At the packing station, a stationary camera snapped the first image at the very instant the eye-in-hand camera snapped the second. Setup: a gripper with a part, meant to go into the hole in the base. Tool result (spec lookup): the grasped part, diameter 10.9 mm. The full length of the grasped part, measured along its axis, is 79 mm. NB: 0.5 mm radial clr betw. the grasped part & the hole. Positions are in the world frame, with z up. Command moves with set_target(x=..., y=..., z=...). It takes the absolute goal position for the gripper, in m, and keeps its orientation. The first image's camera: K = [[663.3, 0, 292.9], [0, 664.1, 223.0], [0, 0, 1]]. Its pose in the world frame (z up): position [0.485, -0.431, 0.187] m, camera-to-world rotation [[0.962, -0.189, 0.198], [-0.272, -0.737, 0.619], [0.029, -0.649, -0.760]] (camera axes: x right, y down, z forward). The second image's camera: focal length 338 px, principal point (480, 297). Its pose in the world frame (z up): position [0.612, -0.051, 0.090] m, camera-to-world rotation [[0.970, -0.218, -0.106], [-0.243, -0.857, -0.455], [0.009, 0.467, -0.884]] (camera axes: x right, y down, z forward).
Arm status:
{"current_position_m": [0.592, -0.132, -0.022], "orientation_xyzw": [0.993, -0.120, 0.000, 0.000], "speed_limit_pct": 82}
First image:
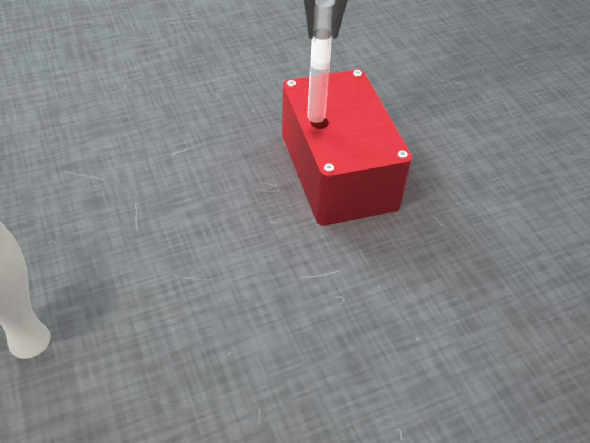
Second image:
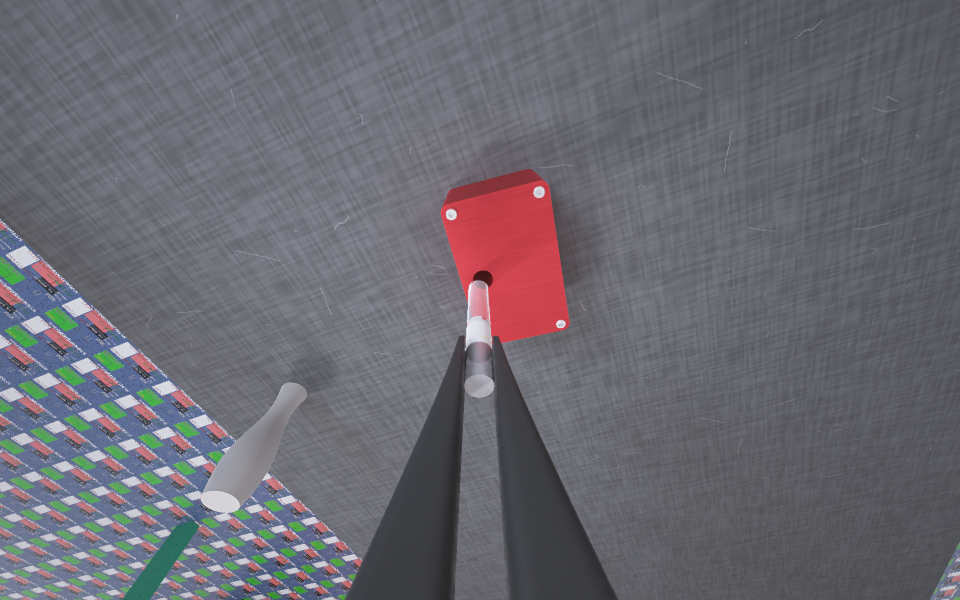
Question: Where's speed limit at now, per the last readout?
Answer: 82%

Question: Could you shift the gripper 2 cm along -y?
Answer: set_target(x=0.592, y=-0.152, z=-0.022)
